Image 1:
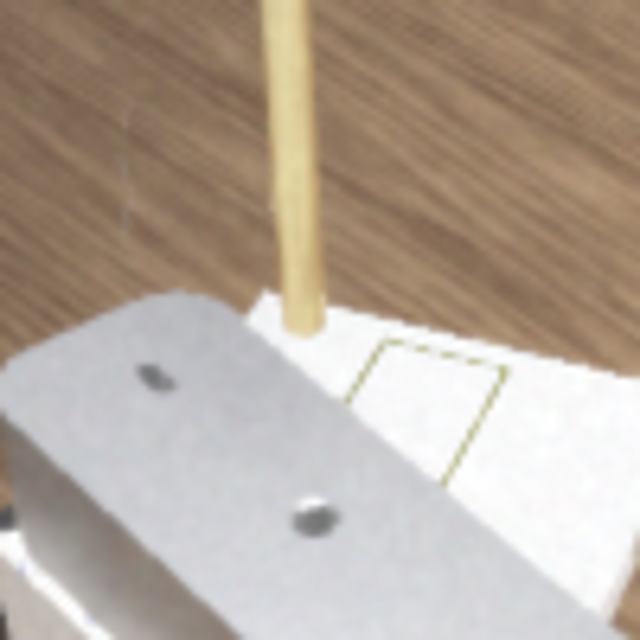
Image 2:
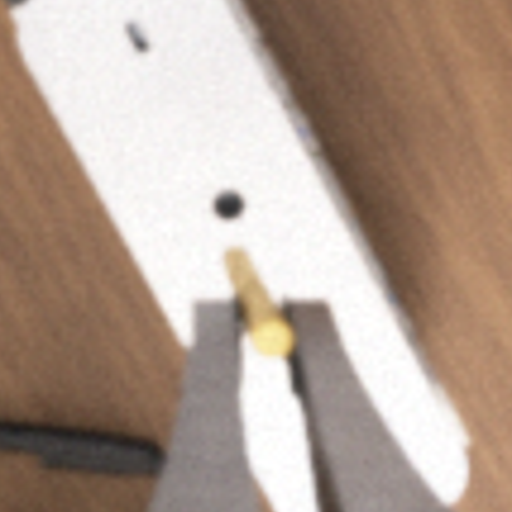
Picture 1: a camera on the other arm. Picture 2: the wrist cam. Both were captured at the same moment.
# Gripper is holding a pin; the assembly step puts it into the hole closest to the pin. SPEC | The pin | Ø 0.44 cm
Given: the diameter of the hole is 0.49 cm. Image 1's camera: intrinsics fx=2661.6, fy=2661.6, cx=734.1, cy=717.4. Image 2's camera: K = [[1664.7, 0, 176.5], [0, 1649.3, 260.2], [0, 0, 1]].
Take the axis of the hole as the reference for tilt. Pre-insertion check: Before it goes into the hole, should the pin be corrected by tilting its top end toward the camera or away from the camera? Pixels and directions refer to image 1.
Its top end should be tilted 8° toward the camera.
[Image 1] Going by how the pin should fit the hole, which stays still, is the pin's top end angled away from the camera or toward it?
The top end is angled 8 degrees away from the camera.
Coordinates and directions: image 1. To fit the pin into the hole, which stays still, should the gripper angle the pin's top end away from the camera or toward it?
Angle the top end 8 degrees toward the camera.
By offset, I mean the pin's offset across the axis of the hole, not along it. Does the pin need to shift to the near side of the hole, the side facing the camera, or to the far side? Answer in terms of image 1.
far
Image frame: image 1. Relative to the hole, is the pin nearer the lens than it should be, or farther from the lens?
Nearer
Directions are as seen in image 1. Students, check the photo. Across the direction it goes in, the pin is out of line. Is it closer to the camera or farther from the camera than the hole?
Closer
